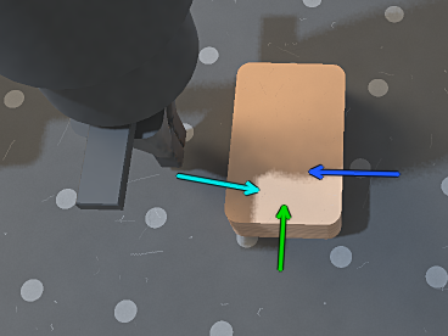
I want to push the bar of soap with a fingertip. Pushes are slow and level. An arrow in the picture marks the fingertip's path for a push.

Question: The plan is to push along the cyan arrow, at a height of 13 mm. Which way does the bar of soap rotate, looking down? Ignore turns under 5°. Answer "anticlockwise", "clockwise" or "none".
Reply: anticlockwise

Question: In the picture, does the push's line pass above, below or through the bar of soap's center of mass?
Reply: Below it
